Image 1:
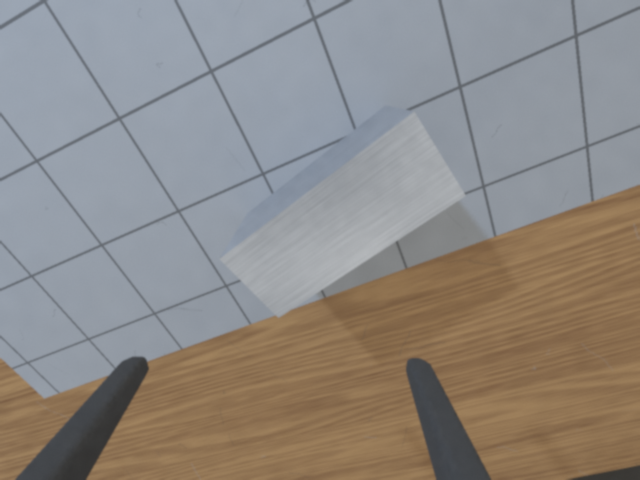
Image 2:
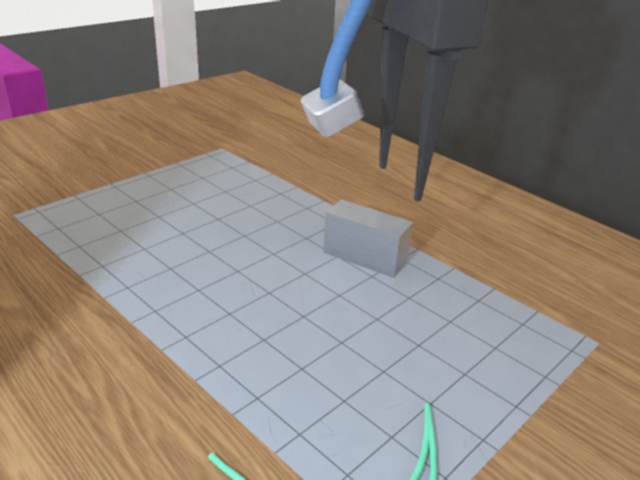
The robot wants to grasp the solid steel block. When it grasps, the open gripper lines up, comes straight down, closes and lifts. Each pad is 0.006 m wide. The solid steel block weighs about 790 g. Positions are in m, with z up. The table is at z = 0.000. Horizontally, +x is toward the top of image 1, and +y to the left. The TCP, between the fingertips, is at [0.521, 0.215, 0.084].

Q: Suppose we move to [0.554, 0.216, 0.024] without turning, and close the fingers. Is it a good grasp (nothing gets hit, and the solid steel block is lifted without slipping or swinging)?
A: No
